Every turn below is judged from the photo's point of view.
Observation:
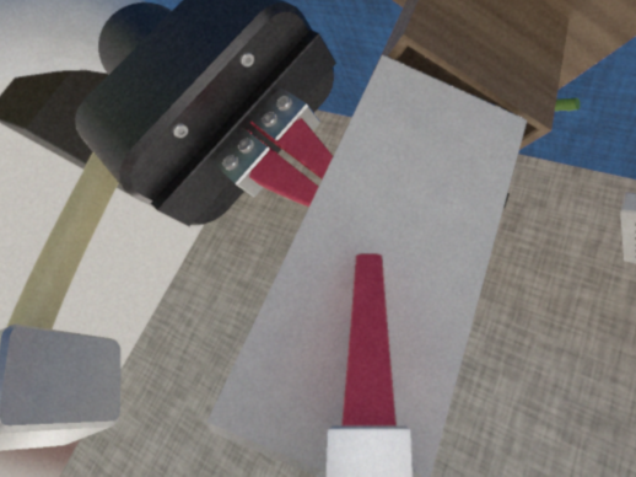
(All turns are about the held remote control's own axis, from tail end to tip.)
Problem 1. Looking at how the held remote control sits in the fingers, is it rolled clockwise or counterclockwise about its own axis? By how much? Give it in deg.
Clockwise, 13 deg
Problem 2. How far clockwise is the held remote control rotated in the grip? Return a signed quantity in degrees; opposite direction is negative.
+13
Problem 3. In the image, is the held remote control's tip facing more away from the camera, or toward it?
Away
